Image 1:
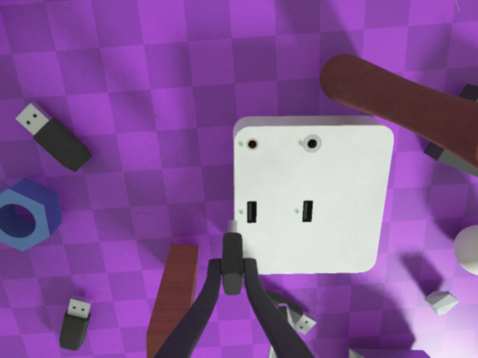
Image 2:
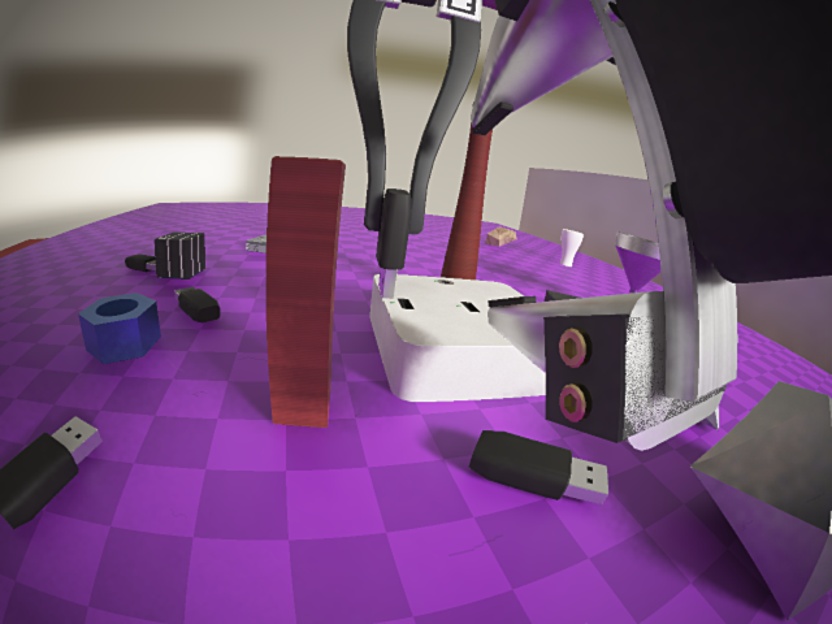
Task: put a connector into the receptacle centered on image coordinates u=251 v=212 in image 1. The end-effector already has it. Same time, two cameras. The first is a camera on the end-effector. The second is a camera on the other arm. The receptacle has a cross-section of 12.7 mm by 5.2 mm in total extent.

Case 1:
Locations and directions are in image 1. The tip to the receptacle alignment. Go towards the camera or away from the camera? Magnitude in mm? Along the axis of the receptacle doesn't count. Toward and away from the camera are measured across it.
Towards, 5.9 mm
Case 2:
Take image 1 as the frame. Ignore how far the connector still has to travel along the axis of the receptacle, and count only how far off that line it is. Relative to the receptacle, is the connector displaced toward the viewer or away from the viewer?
Away from the viewer
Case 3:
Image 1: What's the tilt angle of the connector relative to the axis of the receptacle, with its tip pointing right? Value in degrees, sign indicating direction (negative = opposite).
1
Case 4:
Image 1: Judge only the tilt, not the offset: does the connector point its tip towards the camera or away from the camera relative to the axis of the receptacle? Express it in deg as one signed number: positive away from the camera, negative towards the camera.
-6
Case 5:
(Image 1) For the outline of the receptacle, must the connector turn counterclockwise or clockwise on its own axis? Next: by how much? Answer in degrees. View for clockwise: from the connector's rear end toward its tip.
0 deg
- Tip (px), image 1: [232, 230]
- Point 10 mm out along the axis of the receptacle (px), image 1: [252, 221]
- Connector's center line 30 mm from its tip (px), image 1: [232, 270]
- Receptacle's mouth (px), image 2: [405, 303]
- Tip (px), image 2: [385, 292]
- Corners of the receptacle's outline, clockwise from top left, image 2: [396, 298], [408, 298], [414, 309], [402, 308]
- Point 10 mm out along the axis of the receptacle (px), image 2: [408, 280]
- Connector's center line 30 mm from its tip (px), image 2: [395, 215]
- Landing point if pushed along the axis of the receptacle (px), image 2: [384, 308]
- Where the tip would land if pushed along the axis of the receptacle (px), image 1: [232, 223]
